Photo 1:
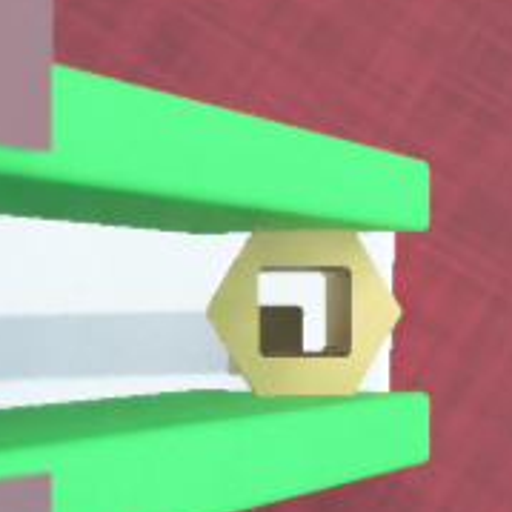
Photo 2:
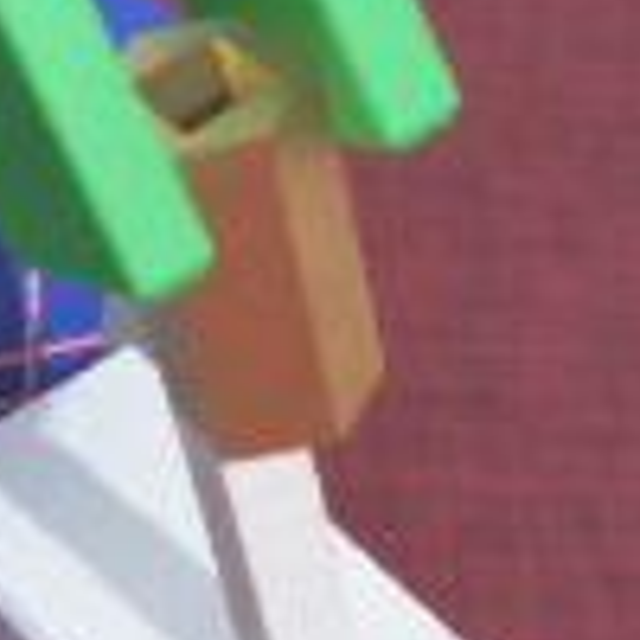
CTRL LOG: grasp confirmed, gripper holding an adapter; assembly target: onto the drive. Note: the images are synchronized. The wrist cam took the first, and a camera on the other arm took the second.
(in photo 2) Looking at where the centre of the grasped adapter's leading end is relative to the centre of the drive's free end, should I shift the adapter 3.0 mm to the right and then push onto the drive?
No. That move goes the wrong way. Swing the adapter's back end 3 degrees further from the camera, pivoting on its leading end. Move the adapter 3.0 mm to the left. Then push it straight on.
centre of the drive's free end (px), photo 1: [266, 340]
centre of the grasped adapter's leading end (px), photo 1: [286, 311]
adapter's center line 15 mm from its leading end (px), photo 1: [296, 311]
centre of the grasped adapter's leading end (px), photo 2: [277, 392]
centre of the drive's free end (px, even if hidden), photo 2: [232, 404]
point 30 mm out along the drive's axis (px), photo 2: [130, 32]
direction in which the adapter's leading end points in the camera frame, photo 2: [0.29, 0.70, 0.65]
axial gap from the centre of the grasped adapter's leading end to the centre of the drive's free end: 0.4 mm
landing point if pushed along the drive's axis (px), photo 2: [278, 397]
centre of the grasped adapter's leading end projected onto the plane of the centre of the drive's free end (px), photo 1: [285, 311]
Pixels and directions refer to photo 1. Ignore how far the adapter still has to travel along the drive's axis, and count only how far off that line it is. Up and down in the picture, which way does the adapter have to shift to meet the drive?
Down
